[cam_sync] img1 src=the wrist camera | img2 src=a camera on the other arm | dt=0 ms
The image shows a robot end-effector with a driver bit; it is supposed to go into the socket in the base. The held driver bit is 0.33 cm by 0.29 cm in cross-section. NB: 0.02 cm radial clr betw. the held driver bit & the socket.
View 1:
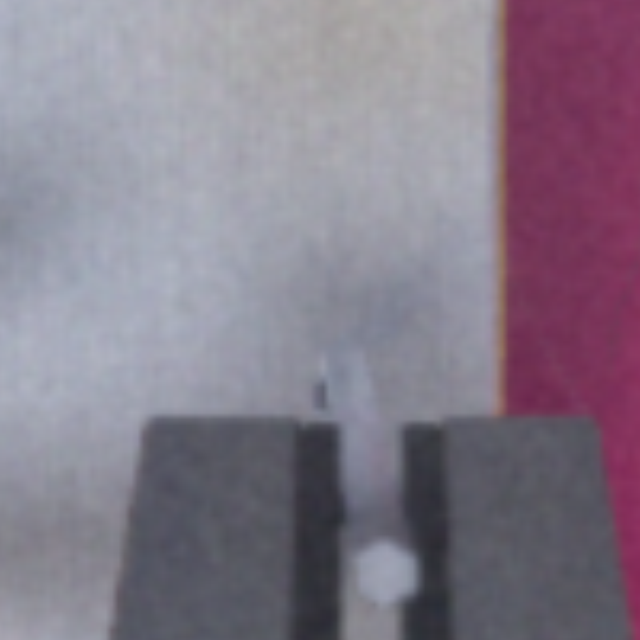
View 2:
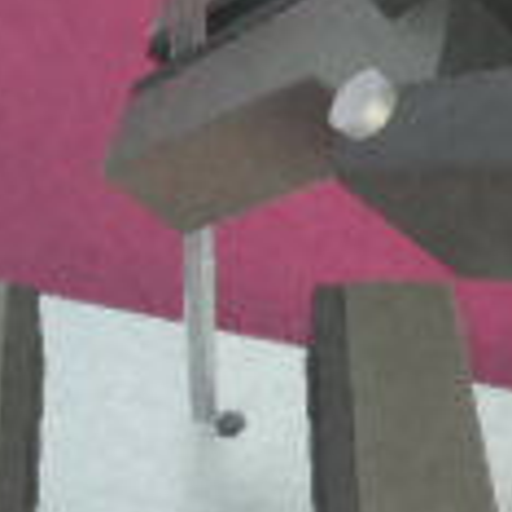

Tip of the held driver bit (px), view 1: (342, 357)
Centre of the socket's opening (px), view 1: (337, 397)
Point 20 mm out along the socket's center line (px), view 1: (333, 444)
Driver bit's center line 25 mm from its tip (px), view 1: (353, 411)
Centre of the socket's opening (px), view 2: (229, 422)
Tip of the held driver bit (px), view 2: (203, 412)
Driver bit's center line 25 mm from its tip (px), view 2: (198, 284)
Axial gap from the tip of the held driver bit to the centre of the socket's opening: 0.2 mm
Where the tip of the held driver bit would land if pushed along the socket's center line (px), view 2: (203, 413)
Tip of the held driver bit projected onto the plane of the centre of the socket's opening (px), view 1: (342, 356)

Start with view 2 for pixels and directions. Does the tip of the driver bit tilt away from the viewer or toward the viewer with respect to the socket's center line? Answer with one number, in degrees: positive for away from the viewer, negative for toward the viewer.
-2

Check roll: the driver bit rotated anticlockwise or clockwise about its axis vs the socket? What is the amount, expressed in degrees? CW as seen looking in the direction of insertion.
Hard to tell from this view: somewhere between 24° clockwise and 11° anticlockwise. I'd look again from closer, or from another side.

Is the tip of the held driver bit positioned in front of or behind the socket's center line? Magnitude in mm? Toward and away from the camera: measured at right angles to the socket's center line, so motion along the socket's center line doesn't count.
1.3 mm behind

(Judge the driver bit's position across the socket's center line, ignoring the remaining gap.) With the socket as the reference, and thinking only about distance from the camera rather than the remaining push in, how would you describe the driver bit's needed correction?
Closer to the camera

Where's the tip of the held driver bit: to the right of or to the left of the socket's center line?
Left
